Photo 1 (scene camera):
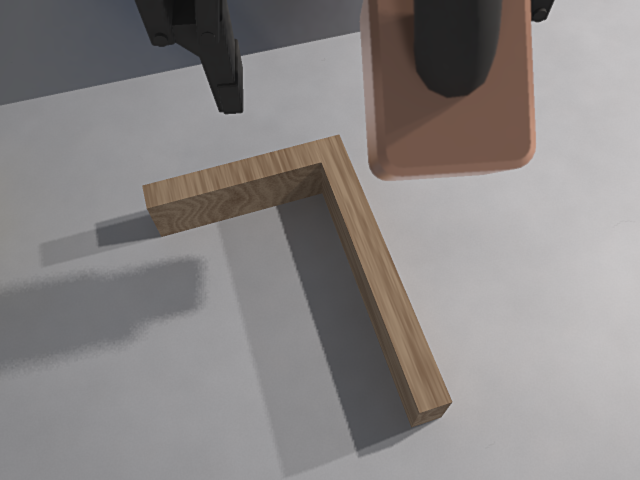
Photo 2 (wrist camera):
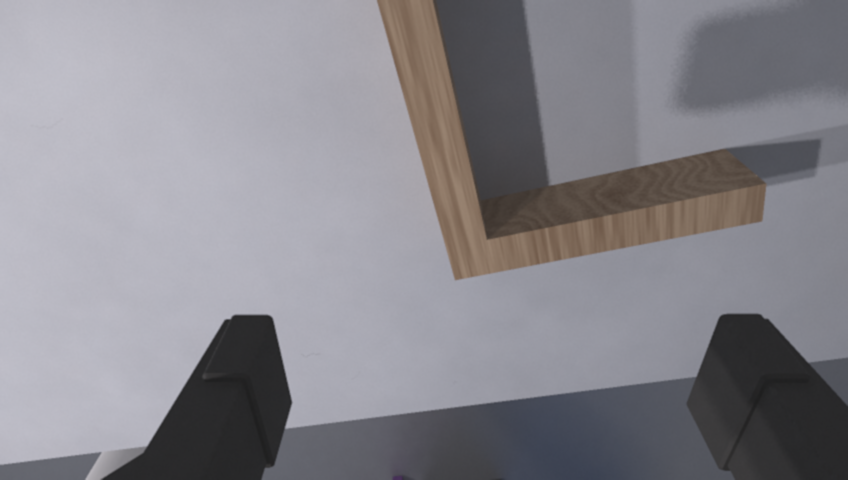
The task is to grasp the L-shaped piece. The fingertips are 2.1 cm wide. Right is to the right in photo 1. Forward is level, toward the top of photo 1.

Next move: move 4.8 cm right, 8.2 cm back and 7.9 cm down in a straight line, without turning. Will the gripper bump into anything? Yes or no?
No
